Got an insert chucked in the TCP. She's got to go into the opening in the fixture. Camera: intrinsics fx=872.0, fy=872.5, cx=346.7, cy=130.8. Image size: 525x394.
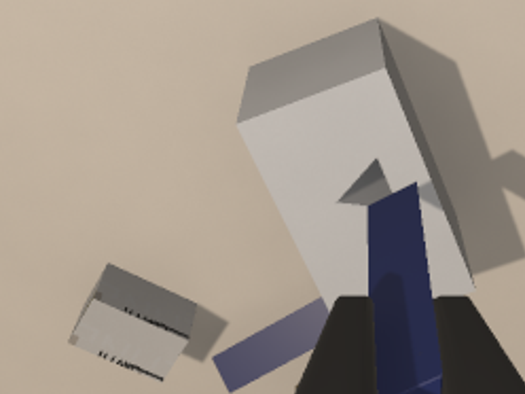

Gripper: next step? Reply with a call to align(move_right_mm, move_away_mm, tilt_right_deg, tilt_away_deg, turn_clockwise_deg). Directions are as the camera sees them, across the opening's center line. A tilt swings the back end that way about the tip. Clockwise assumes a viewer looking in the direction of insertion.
align(-6.0, 5.5, 2, 2, -22)
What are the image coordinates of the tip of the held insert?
(399,205)
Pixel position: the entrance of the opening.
(371,191)
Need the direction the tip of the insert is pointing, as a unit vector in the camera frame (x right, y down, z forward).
[0.01, -0.40, 0.92]
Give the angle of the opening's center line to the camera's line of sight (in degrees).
29°
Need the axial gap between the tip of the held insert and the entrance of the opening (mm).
17.9 mm
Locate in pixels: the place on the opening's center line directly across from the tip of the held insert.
(374,230)
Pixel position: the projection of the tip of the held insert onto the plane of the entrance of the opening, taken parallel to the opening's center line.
(394,167)
